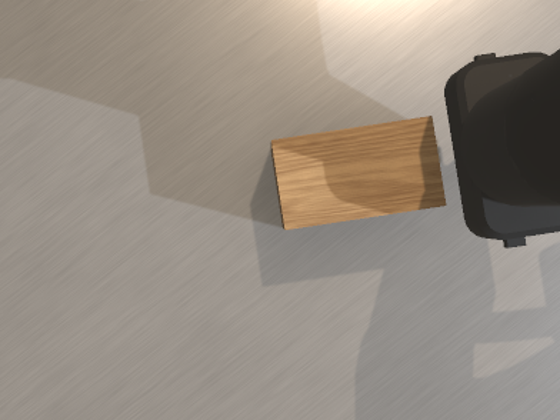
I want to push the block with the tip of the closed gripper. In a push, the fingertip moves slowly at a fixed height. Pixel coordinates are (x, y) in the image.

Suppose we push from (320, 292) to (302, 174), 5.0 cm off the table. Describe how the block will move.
It slides, and turns clockwise by about 35° (seen from above).
